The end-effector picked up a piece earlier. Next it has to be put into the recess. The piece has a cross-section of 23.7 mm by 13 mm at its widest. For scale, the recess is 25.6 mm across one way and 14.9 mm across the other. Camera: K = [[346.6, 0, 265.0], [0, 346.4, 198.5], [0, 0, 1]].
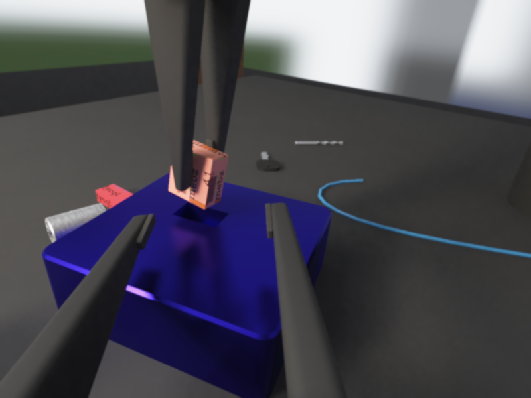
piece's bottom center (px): x=194, y=196
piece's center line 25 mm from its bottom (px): x=200, y=152
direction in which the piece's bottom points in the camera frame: [-0.22, 0.87, 0.44]
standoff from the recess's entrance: 9 mm
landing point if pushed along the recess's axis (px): x=194, y=211
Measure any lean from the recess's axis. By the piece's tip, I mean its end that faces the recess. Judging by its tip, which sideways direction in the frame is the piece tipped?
Left
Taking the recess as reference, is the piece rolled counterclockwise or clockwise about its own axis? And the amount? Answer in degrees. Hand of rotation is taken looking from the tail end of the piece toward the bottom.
clockwise, 8°
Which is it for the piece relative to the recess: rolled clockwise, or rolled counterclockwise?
clockwise
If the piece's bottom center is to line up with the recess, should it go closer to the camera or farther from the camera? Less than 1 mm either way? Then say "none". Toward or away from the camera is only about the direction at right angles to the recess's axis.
closer
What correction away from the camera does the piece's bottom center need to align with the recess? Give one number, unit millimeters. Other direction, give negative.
-3
